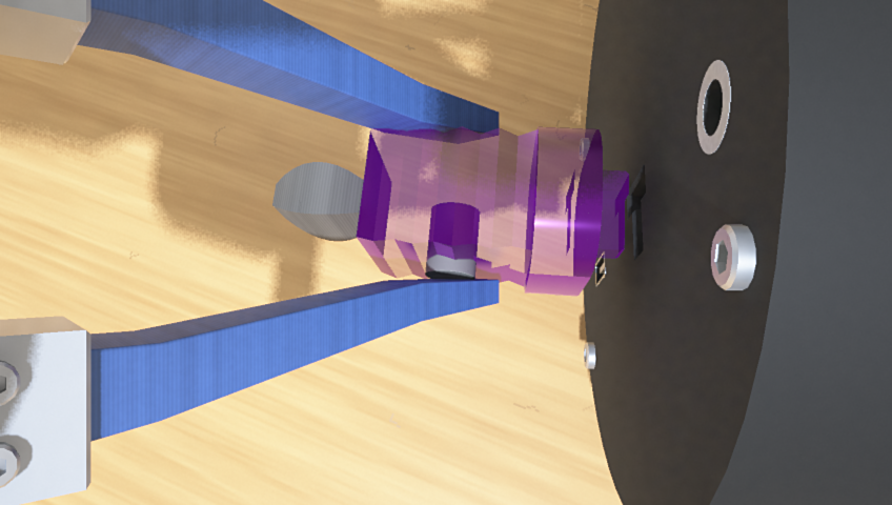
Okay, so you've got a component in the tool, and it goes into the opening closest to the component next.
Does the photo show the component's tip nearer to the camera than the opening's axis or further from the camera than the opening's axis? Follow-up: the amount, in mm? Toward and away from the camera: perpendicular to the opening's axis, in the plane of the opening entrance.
1.9 mm nearer
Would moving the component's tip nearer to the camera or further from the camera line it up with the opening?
further
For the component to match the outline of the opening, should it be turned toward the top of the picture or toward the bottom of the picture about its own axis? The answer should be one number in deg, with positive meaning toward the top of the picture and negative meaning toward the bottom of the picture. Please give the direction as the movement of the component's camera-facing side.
0
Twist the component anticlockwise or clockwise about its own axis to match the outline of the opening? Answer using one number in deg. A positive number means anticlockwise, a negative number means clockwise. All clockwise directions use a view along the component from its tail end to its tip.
0
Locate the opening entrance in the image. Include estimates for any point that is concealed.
(636, 217)
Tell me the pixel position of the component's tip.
(621, 219)
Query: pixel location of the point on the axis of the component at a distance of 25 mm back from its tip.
(482, 212)
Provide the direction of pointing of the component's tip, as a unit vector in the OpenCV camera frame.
[0.99, 0.06, -0.10]
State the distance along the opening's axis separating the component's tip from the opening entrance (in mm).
3.1
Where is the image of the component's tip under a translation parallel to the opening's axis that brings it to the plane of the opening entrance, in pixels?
(639, 219)
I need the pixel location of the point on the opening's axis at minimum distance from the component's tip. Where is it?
(619, 216)
